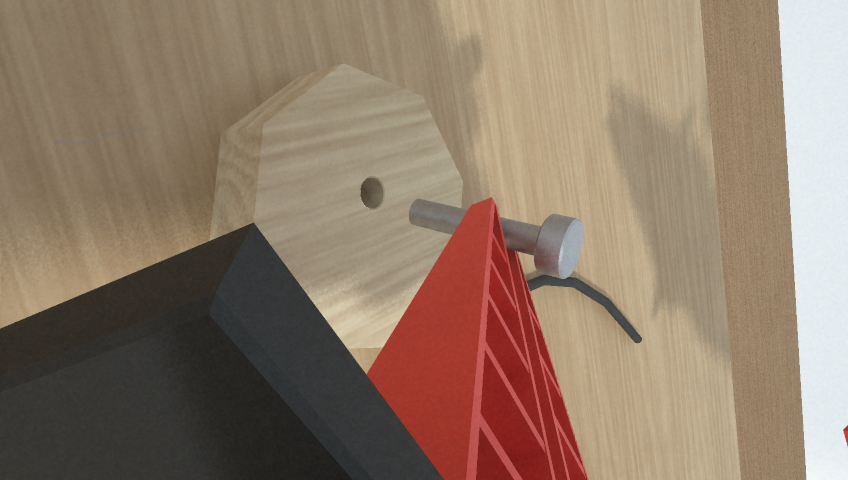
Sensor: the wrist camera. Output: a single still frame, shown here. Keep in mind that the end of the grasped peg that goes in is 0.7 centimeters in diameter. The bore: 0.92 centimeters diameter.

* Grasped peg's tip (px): (416, 211)
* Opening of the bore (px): (372, 192)
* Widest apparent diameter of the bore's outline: 32 px
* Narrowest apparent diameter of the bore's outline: 23 px
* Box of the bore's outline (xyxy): [361, 177, 384, 208]
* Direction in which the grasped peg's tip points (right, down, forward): [-0.83, -0.22, 0.51]
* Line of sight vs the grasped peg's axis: 58°

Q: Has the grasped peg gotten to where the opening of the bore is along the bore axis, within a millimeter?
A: No
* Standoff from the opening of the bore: 23.5 mm
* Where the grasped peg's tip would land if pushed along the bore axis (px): (356, 213)
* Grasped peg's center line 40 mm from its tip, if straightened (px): (553, 207)

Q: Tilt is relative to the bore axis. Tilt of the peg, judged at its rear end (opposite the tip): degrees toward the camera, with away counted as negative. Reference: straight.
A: -10°

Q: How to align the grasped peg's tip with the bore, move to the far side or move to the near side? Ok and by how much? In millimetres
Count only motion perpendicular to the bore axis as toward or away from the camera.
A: Far side, 6.9 mm

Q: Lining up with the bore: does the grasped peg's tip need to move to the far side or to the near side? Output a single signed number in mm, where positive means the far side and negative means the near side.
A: 6.9

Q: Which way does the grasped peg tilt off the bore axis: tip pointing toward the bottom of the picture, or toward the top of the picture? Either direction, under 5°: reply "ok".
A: Up

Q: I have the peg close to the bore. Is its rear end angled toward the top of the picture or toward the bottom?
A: Bottom

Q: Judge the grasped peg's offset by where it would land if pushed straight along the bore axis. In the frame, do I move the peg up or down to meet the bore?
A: up
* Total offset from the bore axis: 9.0 mm
